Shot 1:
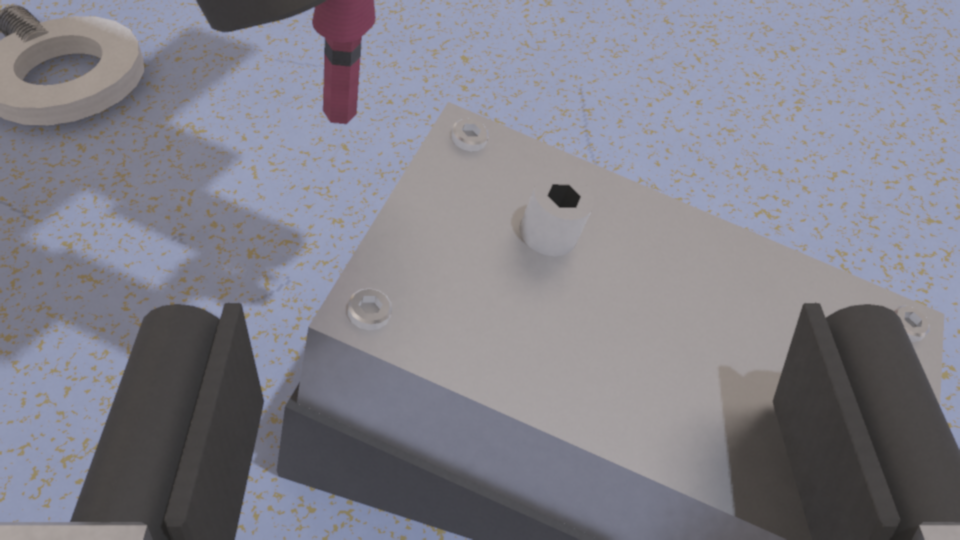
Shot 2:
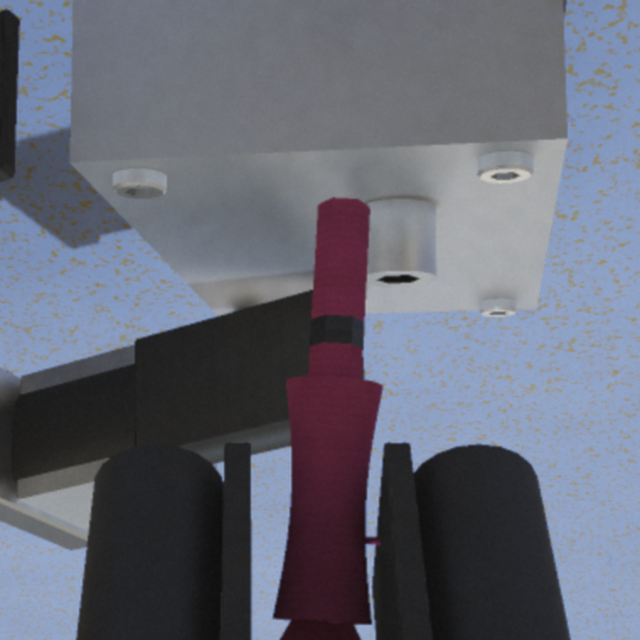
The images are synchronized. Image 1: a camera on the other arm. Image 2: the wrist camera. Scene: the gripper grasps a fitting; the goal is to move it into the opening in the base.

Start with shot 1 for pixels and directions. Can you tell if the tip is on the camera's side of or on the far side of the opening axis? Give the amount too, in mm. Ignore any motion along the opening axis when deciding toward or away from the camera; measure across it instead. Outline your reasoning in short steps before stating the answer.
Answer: Shot 1: tip at (339, 113), opening at (564, 196)
Shot 2: tip at (344, 204), opening at (398, 279)
Let g be the gap along the axis, d the offset away from shot 1's camera, and s the offset to the right in shot 1
s ≈ -31.4 mm
In shot 1 it looks -1.6 mm out along the axis: 0.72 g + 0.69 d + 0.12 s = -1.6
In shot 2 it looks -6.4 mm out along the axis: 0.98 g - 0.05 d + 0.21 s = -6.4
Solving: g = 0.3 mm, d = 2.8 mm
=> Far side, 2.8 mm

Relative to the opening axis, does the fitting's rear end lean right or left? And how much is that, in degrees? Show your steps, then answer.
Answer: Tip at (339, 113)
10 mm back along its center line: (342, 55)
If it were straight, that would be at (348, 55)
The difference has a component of 5.2 px left
At about 8.16 px/mm, that's 5.2 / 8.16 = 0.6 mm
Its rear end leans asin(0.6 / 10) = 3° that way, so its tip points right
=> Left, 3 deg

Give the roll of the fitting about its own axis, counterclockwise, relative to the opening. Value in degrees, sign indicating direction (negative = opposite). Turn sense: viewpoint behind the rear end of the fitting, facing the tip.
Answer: -9

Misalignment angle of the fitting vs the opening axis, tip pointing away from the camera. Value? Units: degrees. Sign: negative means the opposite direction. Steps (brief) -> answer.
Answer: Tip at (339, 113)
10 mm back along its center line: (342, 55)
If it were straight, that would be at (348, 55)
The difference has a component of 2.3 px towards the camera
At about 5.36 px/mm, that's 2.3 / 5.36 = 0.4 mm
Its rear end leans asin(0.4 / 10) = 2° that way, so its tip points away from the camera
=> 2

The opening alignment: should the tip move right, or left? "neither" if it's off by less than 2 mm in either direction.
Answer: Right

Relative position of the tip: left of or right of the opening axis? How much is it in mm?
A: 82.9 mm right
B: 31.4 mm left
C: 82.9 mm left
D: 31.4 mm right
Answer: B
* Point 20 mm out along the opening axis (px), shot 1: (613, 82)
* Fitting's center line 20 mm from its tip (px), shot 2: (331, 437)
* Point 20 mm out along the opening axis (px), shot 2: (401, 467)
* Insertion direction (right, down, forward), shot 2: [0.00, -0.99, 0.14]
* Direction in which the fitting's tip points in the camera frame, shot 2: [0.06, -0.98, 0.18]
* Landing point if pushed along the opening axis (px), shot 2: (344, 201)
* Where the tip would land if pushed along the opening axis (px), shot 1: (339, 115)
